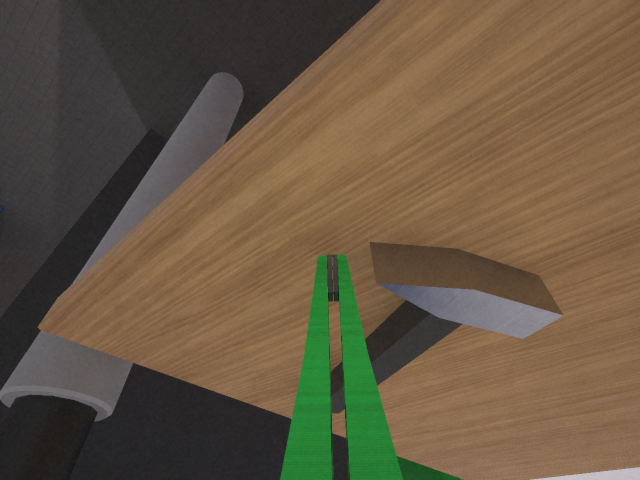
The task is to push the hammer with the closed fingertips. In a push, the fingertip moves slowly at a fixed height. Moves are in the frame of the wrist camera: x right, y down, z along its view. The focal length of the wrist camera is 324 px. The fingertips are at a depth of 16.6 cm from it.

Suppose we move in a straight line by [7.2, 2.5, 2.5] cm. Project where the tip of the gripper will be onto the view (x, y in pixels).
[452, 298]

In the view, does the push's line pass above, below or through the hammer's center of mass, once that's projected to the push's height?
Through it

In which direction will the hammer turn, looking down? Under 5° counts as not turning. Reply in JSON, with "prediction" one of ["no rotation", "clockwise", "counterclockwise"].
{"prediction": "no rotation"}

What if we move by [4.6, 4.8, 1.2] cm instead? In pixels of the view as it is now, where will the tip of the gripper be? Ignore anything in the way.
[415, 345]

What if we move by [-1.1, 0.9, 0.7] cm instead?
[310, 274]
